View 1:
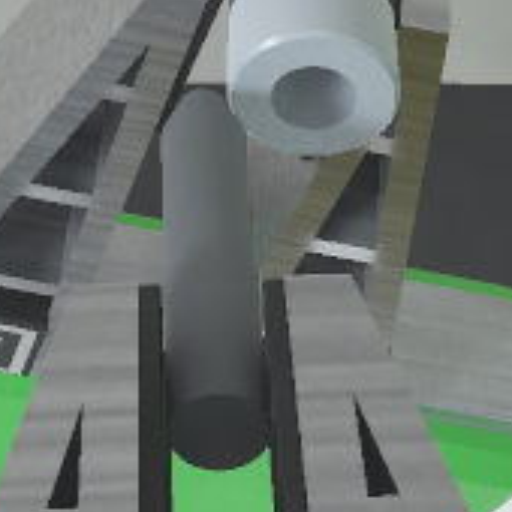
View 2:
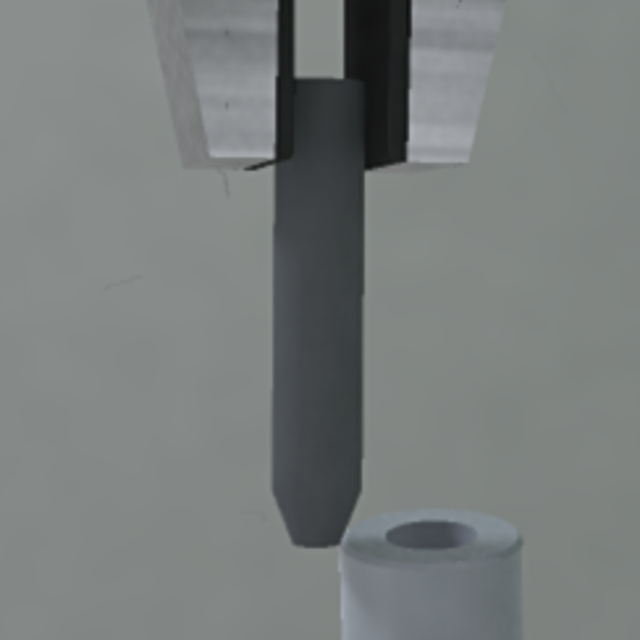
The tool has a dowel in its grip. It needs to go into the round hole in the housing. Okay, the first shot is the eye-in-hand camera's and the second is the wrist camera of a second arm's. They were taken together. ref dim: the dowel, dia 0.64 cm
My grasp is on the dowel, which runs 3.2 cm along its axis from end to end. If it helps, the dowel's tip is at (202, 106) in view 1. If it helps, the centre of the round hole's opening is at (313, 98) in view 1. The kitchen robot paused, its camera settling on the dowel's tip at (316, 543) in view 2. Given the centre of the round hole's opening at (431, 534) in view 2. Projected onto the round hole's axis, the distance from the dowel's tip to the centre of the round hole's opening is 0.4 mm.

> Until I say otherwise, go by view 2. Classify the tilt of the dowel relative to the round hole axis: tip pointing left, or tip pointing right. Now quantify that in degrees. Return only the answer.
2 deg left
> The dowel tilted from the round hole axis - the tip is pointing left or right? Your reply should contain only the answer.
Left
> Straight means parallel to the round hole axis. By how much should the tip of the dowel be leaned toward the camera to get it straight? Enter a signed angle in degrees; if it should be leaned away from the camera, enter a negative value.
-8°
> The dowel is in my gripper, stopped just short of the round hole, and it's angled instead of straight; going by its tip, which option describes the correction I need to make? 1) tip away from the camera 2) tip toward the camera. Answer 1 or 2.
1
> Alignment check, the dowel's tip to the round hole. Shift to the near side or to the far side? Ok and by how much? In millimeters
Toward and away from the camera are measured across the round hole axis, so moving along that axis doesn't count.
2.5 mm to the far side
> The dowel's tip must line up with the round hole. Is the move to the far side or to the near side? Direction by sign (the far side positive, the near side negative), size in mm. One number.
2.5
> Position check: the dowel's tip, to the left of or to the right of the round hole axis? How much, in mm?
8.2 mm left
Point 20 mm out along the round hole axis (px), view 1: (319, 310)
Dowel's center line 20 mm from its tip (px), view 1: (211, 290)
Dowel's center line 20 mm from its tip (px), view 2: (318, 259)
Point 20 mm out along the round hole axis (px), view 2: (426, 260)
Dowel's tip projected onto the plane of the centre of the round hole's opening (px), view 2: (316, 549)
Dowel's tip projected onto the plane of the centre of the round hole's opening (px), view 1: (202, 102)
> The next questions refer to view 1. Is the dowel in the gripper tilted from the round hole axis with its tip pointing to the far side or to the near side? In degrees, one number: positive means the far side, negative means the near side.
8
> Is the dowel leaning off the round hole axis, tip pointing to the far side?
Yes
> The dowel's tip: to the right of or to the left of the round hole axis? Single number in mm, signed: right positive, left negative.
-8.5
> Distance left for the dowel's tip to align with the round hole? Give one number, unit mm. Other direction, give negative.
-8.5
